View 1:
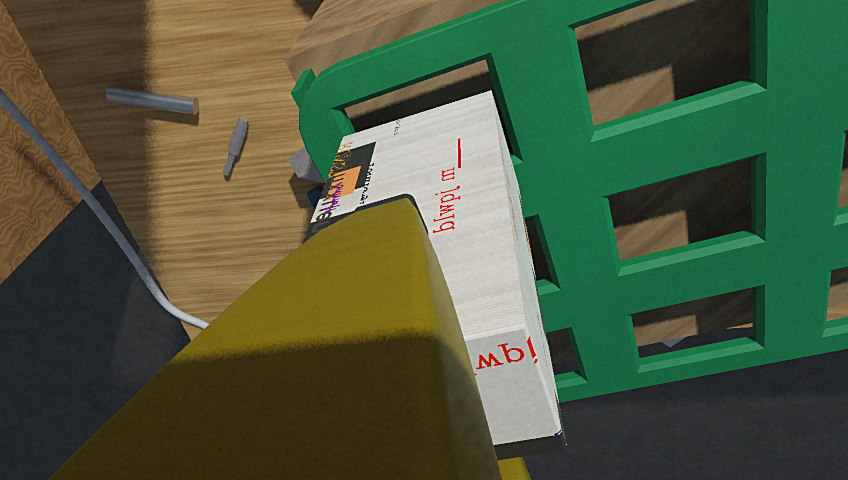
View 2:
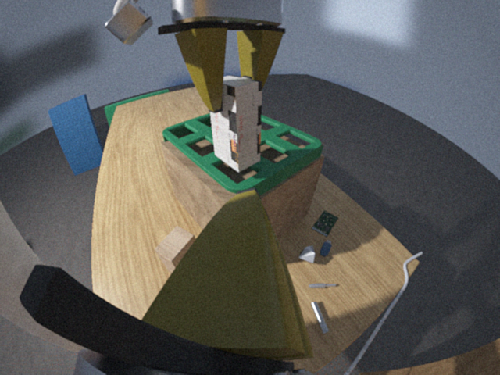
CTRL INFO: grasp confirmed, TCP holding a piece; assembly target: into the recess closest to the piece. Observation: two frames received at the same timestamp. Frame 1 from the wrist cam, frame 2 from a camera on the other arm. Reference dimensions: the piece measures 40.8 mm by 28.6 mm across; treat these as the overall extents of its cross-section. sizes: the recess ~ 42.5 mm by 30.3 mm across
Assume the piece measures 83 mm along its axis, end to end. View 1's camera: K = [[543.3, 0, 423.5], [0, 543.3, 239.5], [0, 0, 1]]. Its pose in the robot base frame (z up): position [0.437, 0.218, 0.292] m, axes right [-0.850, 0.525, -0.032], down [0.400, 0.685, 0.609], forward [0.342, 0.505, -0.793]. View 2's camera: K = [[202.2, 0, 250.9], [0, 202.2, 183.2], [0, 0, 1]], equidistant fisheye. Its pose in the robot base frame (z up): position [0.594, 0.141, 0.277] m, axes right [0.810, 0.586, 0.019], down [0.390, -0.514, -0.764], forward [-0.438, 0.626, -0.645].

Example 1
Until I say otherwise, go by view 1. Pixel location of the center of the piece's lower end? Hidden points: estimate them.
(432, 160)
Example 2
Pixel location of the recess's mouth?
(429, 136)
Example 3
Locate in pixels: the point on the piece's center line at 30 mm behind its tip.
(428, 222)
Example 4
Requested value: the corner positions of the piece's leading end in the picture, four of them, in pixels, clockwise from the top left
(345, 137), (490, 91), (516, 183), (384, 219)
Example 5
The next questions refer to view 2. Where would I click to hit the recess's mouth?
(235, 167)
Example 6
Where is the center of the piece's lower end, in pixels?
(237, 158)
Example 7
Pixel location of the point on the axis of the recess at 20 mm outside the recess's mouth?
(235, 151)
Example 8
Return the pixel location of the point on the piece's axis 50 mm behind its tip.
(235, 114)
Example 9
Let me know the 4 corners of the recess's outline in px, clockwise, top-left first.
(213, 164), (234, 154), (259, 170), (237, 182)
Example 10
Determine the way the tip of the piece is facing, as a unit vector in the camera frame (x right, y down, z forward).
[0.00, 0.75, 0.66]
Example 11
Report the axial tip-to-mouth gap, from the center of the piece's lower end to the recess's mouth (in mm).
10.3 mm
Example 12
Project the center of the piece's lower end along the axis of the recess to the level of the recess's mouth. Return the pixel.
(237, 166)
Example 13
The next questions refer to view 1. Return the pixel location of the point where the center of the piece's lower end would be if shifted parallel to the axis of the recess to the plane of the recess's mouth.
(433, 143)
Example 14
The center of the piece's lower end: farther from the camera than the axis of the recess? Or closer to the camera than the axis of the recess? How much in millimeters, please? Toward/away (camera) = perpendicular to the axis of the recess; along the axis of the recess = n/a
farther, 2.1 mm
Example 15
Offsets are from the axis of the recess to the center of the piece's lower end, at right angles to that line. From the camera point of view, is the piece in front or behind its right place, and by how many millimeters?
Behind, 2.1 mm
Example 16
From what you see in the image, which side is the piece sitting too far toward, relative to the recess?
The right
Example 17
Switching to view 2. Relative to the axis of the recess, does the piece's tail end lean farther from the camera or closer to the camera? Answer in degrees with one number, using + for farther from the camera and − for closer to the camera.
-1.3
